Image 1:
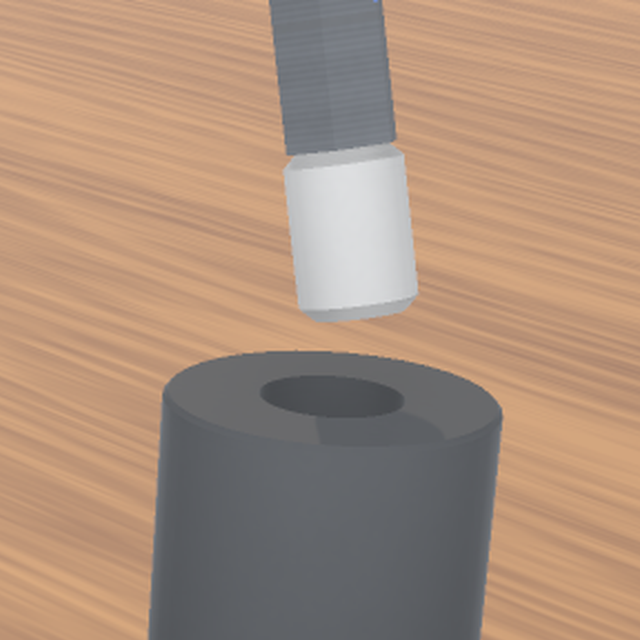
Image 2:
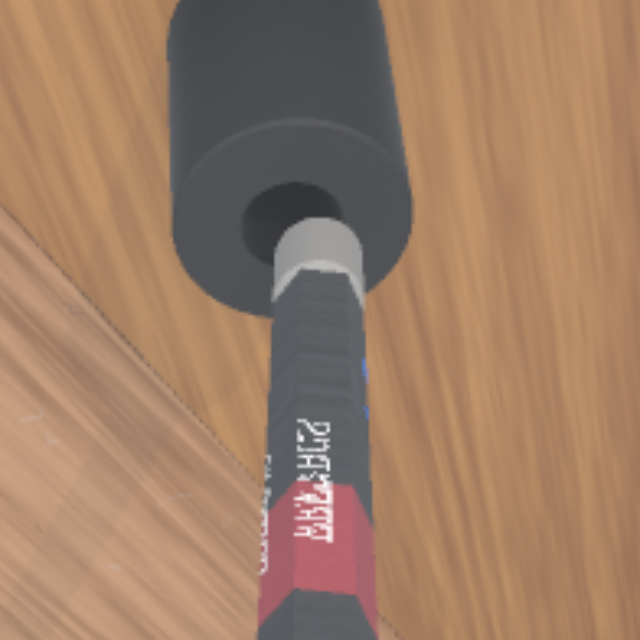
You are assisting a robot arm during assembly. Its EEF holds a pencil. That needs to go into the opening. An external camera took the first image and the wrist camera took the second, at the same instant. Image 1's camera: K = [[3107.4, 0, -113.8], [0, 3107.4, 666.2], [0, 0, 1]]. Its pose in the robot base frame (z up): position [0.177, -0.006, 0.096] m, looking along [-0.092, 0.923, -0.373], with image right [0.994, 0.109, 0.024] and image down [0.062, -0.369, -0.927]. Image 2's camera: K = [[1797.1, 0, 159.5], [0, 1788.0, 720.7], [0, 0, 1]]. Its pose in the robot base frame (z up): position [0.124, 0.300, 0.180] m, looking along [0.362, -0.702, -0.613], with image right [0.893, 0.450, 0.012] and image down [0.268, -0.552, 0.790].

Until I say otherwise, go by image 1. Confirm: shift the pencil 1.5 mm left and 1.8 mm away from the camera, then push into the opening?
No. That move goes the wrong way. Tilt the pencil's tail end 11° right and 10° toward the camera, pivoting on its leading end. Shift the pencil 1.5 mm left and 1.8 mm toward the camera. Then slide it straight in.
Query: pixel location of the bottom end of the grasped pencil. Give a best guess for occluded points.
x=360, y=315
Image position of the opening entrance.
x=332, y=396
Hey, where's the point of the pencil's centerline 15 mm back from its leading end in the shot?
x=336, y=101
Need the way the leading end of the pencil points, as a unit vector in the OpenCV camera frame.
[0.14, 0.97, 0.18]
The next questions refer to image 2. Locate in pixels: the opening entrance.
x=292, y=226
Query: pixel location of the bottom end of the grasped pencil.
x=318, y=254
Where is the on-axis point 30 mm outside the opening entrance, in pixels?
x=311, y=434
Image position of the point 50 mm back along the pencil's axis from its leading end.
x=318, y=530
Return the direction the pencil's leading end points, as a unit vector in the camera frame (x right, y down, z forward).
[0.07, -0.62, 0.78]
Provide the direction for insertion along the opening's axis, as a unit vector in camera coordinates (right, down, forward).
[-0.01, -0.79, 0.61]
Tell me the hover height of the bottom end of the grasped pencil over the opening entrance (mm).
5.5 mm
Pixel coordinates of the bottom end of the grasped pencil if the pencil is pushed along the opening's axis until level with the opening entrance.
x=314, y=219
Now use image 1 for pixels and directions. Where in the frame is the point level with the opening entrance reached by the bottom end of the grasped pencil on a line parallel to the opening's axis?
x=353, y=390
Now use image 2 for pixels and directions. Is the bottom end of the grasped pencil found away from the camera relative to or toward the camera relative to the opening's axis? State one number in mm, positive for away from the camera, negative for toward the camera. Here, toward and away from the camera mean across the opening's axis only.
-0.5
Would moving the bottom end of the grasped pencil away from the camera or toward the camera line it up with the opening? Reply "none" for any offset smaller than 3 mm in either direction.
none
